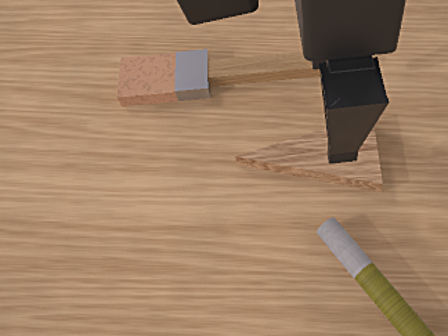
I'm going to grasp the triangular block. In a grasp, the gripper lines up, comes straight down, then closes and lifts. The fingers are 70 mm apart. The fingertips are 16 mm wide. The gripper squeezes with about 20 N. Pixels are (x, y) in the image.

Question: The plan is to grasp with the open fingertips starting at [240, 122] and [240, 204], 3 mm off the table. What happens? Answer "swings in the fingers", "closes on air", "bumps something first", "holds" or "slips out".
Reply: holds
